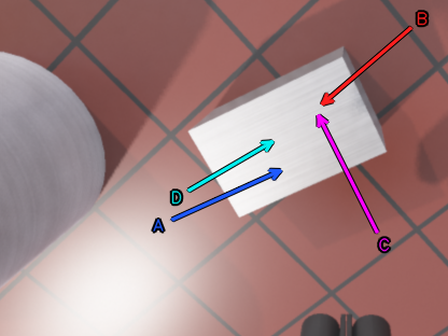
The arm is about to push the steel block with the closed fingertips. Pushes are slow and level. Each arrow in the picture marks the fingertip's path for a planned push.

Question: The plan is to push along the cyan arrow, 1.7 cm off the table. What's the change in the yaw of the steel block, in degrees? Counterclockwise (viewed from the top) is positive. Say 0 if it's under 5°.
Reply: 0
